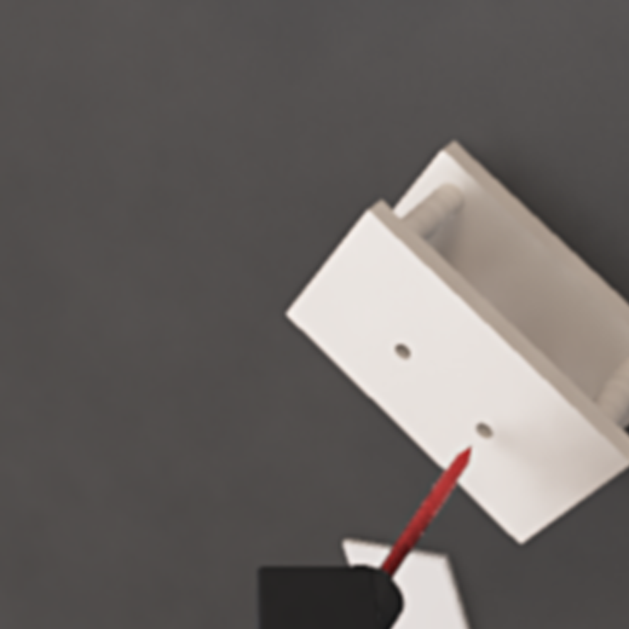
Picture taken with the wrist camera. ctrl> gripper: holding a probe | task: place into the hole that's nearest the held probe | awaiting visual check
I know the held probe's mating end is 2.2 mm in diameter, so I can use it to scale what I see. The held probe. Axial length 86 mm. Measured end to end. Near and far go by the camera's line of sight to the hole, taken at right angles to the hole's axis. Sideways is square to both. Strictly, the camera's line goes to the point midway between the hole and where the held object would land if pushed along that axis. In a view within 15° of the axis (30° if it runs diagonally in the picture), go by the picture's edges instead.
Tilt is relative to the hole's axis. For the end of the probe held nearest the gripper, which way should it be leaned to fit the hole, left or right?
left
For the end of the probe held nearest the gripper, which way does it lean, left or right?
right
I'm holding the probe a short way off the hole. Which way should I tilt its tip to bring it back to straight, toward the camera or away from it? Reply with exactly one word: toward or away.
toward
